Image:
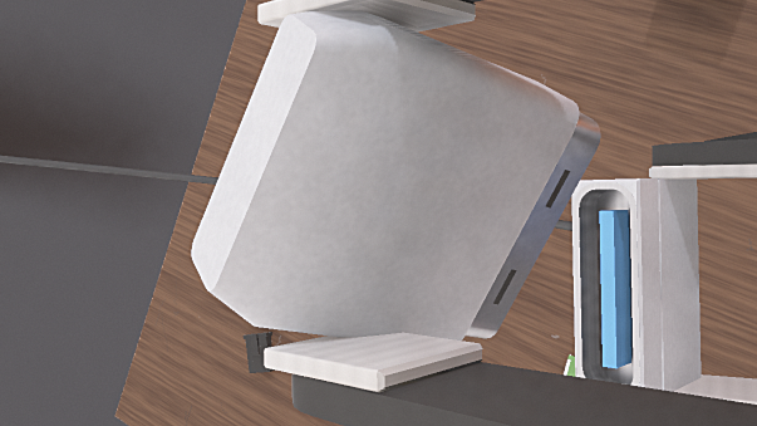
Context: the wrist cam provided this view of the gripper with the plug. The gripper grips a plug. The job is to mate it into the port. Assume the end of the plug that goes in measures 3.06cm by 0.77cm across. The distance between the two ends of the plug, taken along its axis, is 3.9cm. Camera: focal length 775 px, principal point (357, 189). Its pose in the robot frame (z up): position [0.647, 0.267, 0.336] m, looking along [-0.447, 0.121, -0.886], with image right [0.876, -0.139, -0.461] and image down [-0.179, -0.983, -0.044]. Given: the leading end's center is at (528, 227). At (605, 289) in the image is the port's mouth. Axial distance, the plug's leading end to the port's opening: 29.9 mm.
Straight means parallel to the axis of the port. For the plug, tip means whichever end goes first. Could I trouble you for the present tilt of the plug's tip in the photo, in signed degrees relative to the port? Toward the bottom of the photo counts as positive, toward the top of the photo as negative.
+14.9°
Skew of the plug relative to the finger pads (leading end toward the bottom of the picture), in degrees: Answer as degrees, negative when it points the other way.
12.8
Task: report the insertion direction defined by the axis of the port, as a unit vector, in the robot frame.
[0.28, 0.00, -0.96]
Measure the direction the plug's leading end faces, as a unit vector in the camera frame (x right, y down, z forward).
[0.82, 0.21, 0.54]
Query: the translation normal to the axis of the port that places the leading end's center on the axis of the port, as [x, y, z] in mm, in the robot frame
[-6.2, -10.1, -1.8]
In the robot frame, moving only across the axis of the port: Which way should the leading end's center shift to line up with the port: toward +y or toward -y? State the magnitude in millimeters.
10.1 mm -y
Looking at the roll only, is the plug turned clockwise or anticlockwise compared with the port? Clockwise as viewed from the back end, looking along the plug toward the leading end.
clockwise
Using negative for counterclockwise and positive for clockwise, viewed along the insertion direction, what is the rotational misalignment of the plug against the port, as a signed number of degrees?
+28.9°
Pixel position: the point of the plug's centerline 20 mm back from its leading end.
(401, 194)
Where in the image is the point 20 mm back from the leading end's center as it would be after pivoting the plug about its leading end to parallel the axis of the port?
(427, 236)
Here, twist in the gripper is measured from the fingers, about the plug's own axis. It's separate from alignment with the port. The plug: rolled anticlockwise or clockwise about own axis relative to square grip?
clockwise
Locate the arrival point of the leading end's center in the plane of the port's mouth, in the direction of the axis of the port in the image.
(633, 219)
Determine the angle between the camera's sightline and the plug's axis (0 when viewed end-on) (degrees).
44.6
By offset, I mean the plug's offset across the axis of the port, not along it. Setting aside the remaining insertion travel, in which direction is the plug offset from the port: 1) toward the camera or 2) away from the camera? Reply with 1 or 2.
1
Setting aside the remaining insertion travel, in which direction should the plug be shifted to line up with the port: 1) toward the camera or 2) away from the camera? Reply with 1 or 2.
2
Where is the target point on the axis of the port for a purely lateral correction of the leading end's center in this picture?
(498, 313)
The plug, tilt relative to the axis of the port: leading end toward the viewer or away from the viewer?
toward
